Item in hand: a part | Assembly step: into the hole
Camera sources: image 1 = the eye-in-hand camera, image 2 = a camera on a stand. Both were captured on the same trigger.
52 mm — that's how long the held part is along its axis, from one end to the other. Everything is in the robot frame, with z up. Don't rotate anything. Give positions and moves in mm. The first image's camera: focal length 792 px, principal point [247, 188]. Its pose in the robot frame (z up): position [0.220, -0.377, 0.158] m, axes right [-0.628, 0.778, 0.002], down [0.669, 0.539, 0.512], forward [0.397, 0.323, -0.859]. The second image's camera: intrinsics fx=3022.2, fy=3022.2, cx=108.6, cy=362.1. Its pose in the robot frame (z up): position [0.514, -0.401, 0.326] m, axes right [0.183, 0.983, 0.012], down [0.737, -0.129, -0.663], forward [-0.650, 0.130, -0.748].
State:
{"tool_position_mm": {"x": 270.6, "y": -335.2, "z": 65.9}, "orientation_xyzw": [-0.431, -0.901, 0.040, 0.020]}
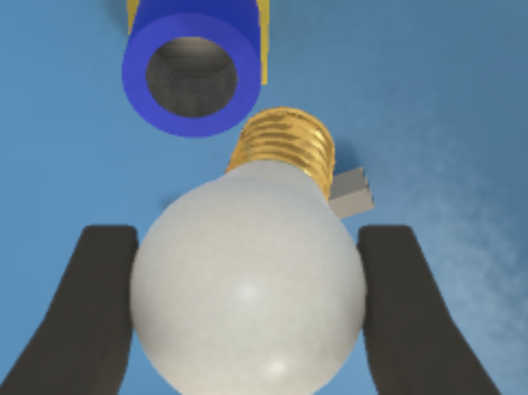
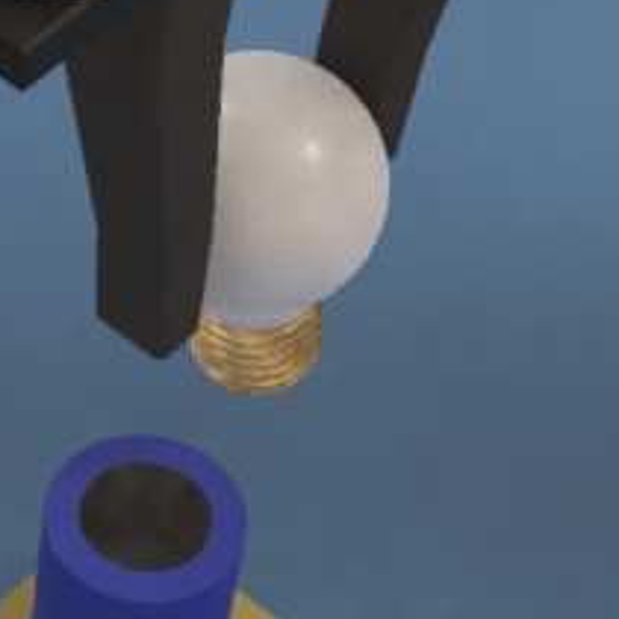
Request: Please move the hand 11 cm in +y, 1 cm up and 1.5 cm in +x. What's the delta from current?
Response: {"x": 15.0, "y": 110.0, "z": 10.0}
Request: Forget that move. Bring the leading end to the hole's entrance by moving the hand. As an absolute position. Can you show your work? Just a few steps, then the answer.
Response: Now at {"x": 270.6, "y": -335.2, "z": 65.9}
Move by {"x": 8.4, "y": -15.6, "z": -22.1}
x: 270.6 + 8.4 = 279.0
y: -335.2 - 15.6 = -350.8
z: 65.9 - 22.1 = 43.8
Answer: {"x": 279.0, "y": -350.8, "z": 43.8}
